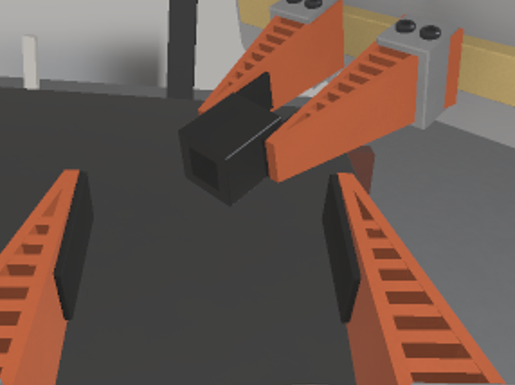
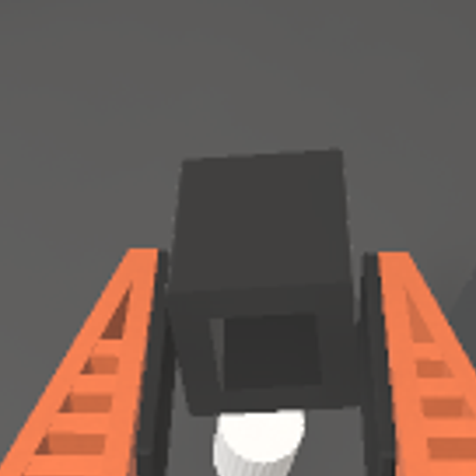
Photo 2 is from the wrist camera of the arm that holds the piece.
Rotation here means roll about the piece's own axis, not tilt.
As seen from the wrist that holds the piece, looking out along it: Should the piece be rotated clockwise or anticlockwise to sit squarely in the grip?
clockwise
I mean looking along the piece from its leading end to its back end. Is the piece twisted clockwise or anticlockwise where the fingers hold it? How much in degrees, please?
6 degrees clockwise
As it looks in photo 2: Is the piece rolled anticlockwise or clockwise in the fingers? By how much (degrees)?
6 degrees anticlockwise
